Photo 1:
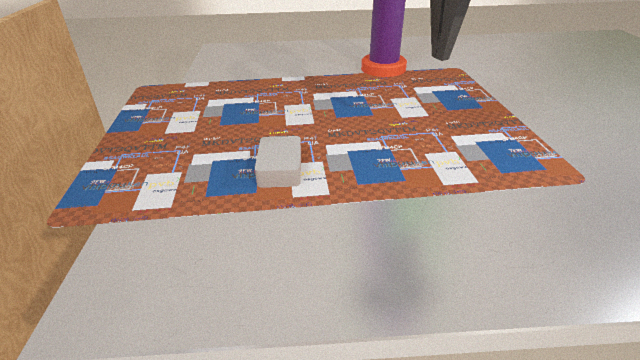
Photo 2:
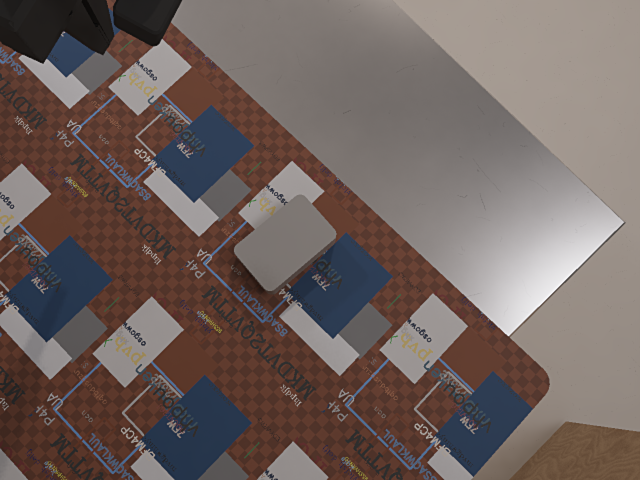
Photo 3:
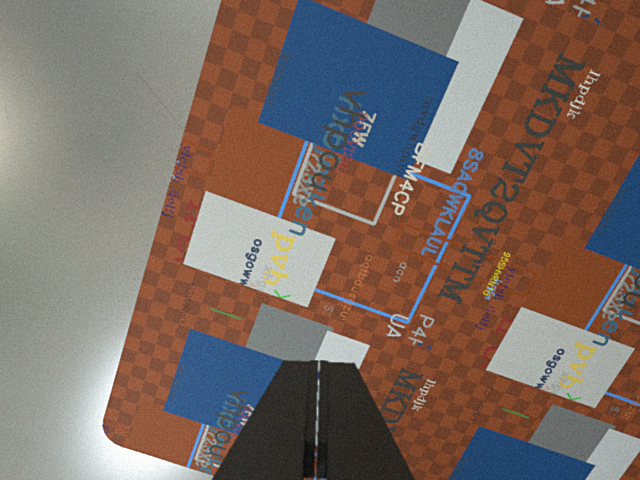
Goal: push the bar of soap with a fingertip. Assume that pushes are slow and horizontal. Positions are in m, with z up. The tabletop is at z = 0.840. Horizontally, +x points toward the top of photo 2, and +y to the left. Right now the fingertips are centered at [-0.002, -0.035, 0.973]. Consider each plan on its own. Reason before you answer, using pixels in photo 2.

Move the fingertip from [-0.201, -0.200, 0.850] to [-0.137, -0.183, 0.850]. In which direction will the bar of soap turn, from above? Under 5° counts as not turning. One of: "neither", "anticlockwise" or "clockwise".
Center of mass: [285, 244]
Path: [314, 316] to [296, 246]
Looking along the push, its line passes 0.009 m right of the center of mass.
Pushing on the right turns it counterclockwise.
Answer: anticlockwise

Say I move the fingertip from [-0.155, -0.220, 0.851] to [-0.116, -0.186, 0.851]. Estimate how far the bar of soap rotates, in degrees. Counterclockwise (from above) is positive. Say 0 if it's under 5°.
Center of mass: [285, 244]
Path: [337, 266] to [300, 224]
Looking along the push, its line passes 0.023 m right of the center of mass.
Pushing on the right turns it counterclockwise.
Answer: 39

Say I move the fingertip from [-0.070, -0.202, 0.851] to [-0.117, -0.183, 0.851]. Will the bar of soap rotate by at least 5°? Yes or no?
Center of mass: [285, 244]
Path: [316, 175] to [296, 225]
Looking along the push, its line passes 0.002 m left of the center of mass.
That leaves almost no lever to turn it.
Answer: No
